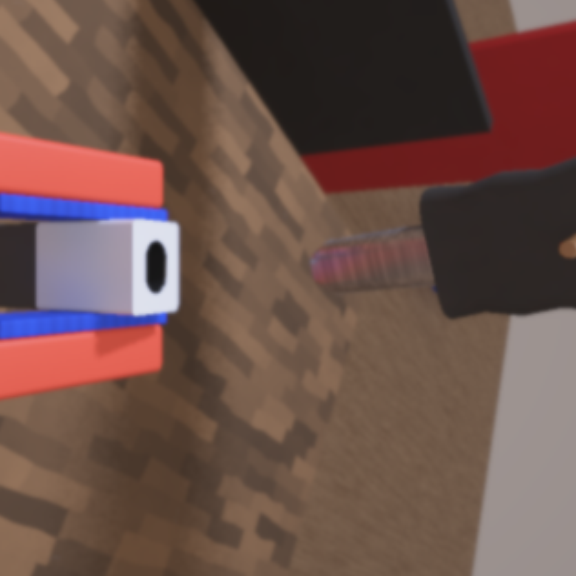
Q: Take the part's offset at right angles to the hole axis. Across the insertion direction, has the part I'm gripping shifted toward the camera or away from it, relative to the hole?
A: It has shifted toward the camera.

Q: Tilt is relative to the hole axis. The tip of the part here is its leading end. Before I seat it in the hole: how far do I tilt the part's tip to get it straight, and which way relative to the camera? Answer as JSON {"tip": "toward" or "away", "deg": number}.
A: {"tip": "toward", "deg": 19}

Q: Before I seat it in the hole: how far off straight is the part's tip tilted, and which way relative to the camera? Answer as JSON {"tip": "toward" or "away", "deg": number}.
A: {"tip": "away", "deg": 19}

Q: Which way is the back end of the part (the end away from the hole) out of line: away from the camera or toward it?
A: Toward it

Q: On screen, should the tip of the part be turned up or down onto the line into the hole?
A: up

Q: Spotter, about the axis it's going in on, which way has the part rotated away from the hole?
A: Counterclockwise
